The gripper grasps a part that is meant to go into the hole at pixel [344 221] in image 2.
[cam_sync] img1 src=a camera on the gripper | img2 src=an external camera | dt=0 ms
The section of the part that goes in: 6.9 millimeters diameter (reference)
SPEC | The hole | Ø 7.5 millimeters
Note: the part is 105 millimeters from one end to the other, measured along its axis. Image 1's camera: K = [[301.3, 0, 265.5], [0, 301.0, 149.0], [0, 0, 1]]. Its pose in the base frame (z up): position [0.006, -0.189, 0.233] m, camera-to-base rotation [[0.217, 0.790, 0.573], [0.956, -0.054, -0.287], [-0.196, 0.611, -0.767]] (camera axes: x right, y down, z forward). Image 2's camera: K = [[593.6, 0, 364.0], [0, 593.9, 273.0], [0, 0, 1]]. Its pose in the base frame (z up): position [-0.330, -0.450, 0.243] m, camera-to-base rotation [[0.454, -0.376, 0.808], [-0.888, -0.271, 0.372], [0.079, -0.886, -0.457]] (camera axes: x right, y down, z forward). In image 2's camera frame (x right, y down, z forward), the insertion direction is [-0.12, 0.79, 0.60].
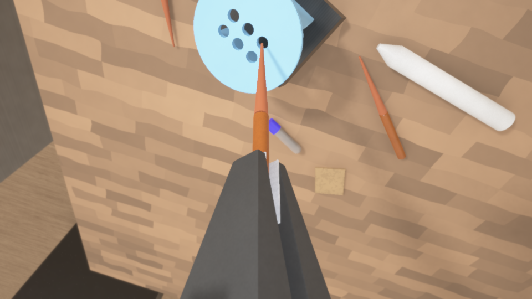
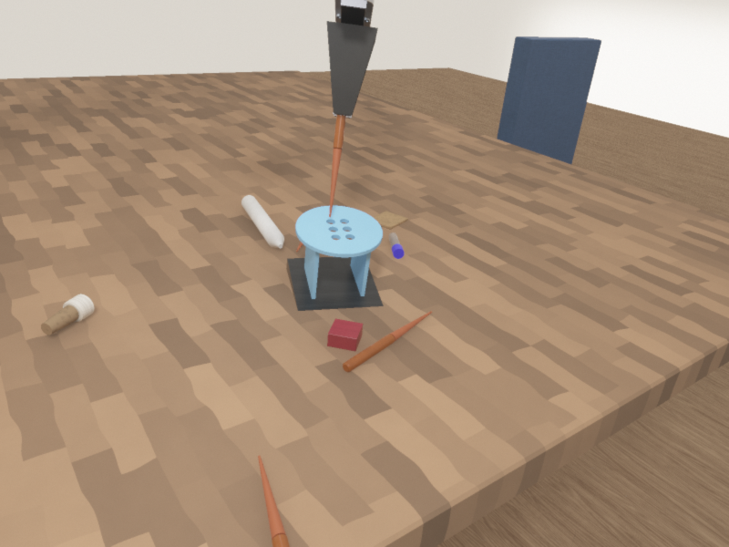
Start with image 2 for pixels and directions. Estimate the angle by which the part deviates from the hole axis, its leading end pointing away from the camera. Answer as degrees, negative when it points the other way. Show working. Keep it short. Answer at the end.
If it were straight, the part would be seen about 58° from end-on
It's seen about 88° from end-on
Its back end leans 88 - 58 = 30° farther from the camera, so its leading end points closer to the camera
Answer: -30
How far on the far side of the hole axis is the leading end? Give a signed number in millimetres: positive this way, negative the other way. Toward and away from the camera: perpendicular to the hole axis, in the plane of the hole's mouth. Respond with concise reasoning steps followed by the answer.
Image 2: leading end at (329, 217), hole at (344, 221)
Image 1: leading end at (262, 44), hole at (251, 57)
Let g be the gap along the axis, d the offset away from image 2's camera, and s the offset to the right in image 2
s ≈ -12.0 mm
In image 2 it looks 1.9 mm out along the axis: 0.85 g + 0.53 d + 0.01 s = 1.9
In image 1 it looks -2.6 mm across the axis (down is positive): 1.0 d + 0.03 s = -2.6
Solving: g = 3.8 mm, d = -2.2 mm
Answer: -2.2
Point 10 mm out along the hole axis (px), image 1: (245, 61)
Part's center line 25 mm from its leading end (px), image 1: (261, 73)
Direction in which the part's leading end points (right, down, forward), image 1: [0.00, -0.83, 0.56]
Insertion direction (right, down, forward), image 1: [0.33, -0.50, 0.80]
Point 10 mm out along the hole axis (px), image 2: (345, 210)
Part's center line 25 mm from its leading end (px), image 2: (333, 185)
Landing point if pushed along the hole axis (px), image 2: (329, 221)
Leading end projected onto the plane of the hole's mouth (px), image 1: (264, 42)
